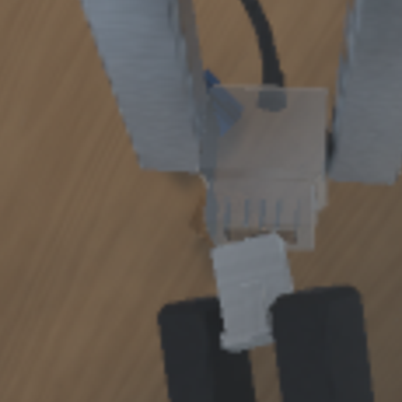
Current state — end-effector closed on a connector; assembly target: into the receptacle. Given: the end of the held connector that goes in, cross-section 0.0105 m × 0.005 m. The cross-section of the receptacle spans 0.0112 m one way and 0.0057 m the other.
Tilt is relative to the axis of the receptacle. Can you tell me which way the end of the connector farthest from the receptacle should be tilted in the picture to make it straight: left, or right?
Left
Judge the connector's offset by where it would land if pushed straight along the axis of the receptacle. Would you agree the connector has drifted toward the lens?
Yes
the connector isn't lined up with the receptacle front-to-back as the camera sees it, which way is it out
forward, toward the camera
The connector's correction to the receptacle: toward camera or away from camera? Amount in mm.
Away from camera, 3 mm.
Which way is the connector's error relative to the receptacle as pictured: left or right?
Left
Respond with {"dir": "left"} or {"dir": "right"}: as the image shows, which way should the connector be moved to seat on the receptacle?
{"dir": "right"}
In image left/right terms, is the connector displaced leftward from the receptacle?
Yes
